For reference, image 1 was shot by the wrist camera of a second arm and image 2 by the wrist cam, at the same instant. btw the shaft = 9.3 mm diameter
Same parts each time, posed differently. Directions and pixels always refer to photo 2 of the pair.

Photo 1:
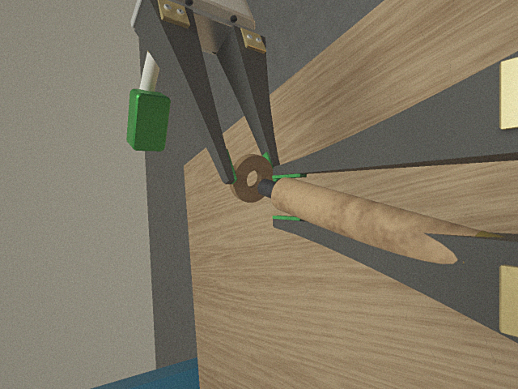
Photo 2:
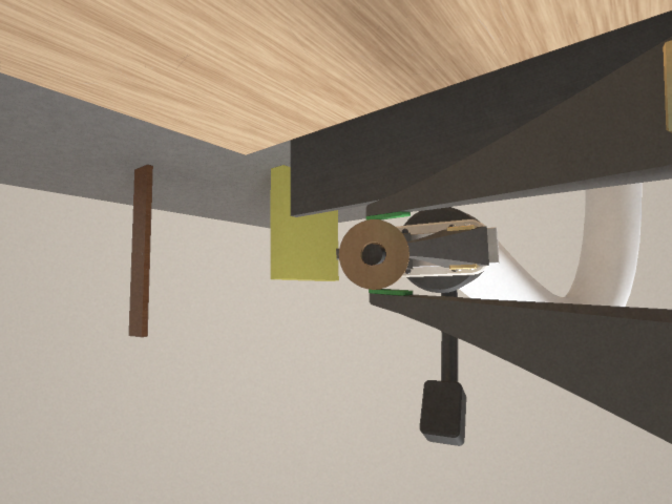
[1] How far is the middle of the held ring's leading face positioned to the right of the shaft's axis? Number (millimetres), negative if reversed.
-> 2.4

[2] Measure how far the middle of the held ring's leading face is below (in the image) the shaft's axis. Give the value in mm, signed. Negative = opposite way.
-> 0.1

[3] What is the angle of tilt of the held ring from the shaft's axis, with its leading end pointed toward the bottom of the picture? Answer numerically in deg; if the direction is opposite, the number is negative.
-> 3

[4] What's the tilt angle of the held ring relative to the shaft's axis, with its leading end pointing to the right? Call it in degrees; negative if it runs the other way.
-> -1

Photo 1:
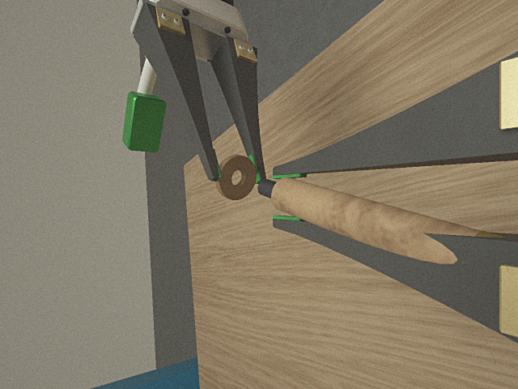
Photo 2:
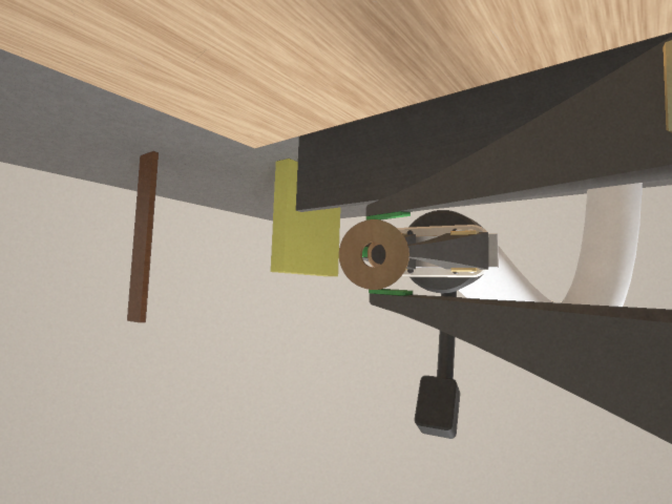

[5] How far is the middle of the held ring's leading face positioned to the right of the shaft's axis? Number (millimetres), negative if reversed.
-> 0.0

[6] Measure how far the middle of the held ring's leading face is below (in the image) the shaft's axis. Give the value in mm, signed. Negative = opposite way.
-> 0.0

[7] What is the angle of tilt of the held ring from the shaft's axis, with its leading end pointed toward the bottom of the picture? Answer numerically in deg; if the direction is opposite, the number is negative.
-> 0

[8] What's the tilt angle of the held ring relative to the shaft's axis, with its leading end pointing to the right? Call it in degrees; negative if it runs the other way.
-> 0

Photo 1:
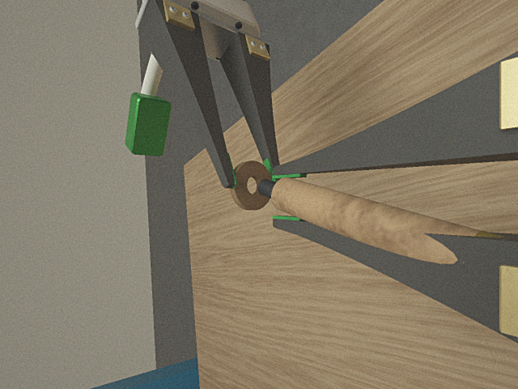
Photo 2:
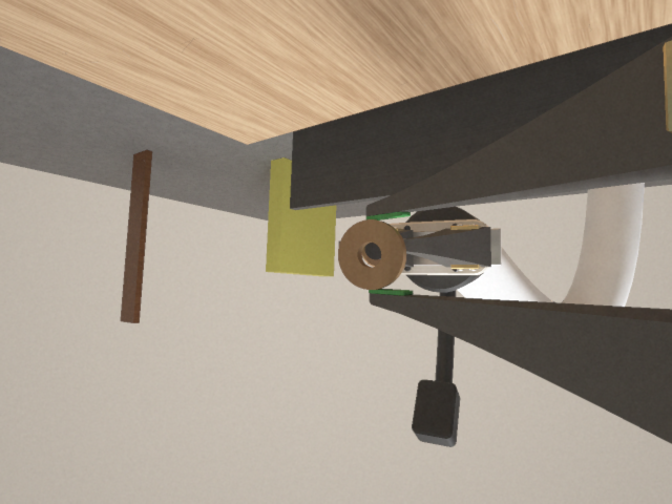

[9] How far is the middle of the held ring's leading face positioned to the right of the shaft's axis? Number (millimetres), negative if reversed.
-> -0.3

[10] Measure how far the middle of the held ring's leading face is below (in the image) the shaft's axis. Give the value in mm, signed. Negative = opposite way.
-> 2.5

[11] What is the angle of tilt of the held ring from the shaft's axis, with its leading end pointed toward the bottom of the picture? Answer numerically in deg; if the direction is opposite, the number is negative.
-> 0

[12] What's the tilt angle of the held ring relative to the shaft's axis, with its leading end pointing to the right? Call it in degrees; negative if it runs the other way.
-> 15
